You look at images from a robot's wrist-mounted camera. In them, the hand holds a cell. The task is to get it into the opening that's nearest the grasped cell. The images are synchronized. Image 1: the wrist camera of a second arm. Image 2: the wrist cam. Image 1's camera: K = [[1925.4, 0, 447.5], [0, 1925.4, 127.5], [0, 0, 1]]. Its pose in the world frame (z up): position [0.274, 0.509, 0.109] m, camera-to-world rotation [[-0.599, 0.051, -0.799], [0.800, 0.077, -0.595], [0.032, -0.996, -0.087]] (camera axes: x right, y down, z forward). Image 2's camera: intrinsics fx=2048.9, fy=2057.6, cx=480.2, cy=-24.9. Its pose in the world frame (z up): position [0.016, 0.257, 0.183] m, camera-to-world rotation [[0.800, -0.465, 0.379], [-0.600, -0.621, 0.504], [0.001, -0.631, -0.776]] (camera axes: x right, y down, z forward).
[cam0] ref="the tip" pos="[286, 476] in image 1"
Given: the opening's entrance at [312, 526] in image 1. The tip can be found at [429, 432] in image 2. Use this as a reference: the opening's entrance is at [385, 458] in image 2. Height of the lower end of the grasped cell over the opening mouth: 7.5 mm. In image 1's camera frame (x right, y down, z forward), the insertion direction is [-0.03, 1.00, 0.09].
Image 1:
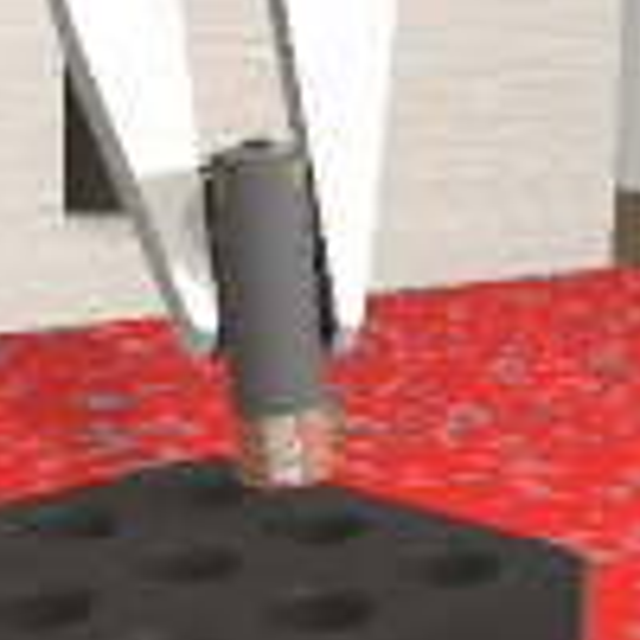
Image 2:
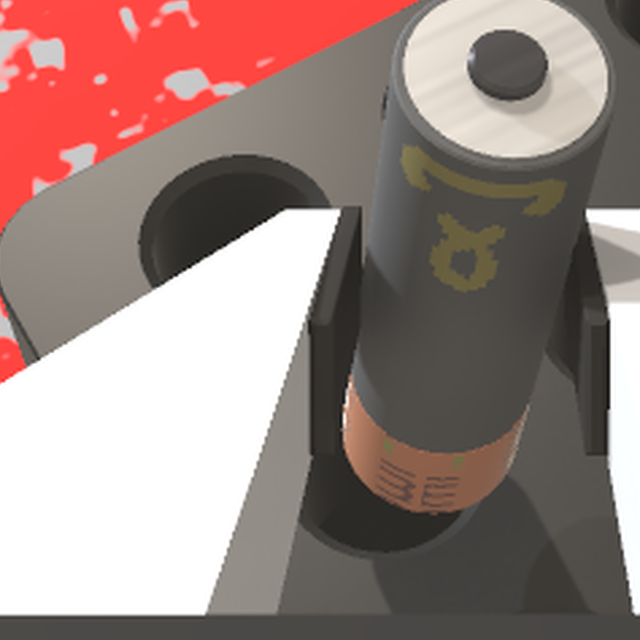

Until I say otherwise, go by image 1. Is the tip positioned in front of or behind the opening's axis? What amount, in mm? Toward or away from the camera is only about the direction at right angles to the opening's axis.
0.5 mm behind

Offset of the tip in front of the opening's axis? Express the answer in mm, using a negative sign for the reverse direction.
-0.5

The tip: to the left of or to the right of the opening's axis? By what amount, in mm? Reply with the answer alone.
4.1 mm left

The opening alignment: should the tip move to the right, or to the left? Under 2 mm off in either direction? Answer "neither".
Right

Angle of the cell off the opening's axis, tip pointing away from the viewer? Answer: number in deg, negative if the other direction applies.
1.0

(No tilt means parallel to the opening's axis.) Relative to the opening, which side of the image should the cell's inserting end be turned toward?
Left

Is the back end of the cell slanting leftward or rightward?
It slants leftward.

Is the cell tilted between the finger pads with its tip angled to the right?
Yes

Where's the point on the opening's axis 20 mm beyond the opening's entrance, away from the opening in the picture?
[315, 396]

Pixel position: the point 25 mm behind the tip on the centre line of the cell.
[271, 314]

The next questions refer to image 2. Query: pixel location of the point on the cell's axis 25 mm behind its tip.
[463, 275]

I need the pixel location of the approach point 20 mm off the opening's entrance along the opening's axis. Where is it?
[375, 341]

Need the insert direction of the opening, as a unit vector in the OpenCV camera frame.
[0.00, 0.63, 0.78]

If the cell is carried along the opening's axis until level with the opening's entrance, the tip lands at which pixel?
[431, 473]

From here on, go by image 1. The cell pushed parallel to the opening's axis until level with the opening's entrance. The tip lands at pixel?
[284, 524]

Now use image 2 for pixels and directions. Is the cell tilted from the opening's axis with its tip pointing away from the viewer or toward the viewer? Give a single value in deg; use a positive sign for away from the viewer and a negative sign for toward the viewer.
0.9

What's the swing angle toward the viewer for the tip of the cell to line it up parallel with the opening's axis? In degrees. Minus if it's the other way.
0.9

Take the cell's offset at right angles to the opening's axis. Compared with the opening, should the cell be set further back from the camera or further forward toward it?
Further back

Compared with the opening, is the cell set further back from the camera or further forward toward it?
Further forward
